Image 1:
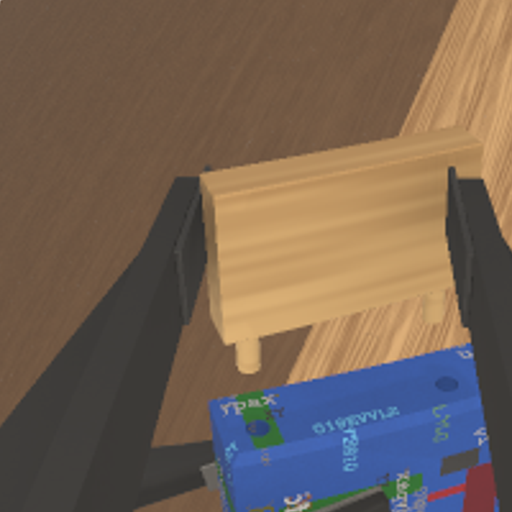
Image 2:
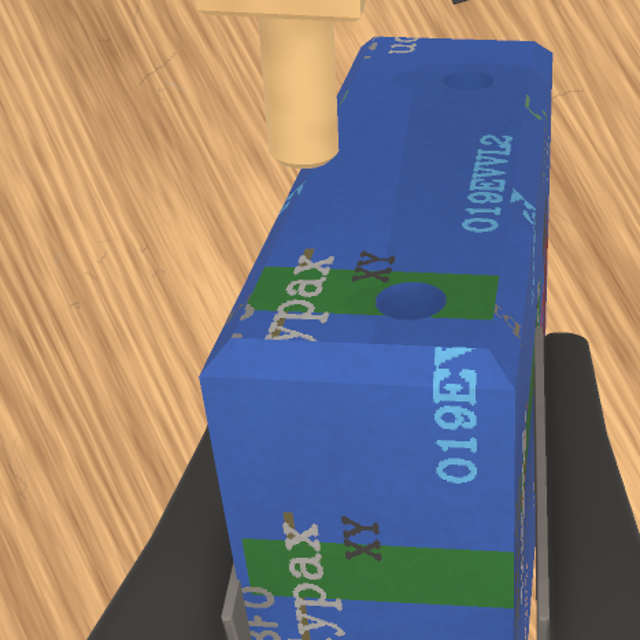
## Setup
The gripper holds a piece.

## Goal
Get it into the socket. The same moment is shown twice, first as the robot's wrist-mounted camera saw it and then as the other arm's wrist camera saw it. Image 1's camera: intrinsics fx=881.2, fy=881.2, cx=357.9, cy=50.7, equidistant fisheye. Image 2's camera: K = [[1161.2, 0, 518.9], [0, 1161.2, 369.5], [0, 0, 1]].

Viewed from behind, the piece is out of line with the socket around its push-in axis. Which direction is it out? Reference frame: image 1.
Counterclockwise
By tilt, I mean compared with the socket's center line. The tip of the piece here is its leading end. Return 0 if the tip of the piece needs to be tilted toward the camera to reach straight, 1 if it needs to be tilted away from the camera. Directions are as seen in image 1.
0
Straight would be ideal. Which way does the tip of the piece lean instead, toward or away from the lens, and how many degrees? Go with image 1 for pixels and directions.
Away from the lens, 2.4°
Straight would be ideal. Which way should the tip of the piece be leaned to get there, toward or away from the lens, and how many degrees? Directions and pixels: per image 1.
Toward the lens, 2.4°
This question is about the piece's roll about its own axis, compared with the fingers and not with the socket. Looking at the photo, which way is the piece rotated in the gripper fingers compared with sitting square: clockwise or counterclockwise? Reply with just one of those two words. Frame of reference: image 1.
counterclockwise
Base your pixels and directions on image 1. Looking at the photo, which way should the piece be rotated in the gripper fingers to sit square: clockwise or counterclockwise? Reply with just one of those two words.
clockwise
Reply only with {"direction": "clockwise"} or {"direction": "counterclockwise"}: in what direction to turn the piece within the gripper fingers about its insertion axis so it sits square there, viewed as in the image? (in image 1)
{"direction": "clockwise"}
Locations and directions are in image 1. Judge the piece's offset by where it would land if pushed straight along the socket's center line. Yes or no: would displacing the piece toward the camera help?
Yes
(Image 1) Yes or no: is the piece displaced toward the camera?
No
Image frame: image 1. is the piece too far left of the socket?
yes
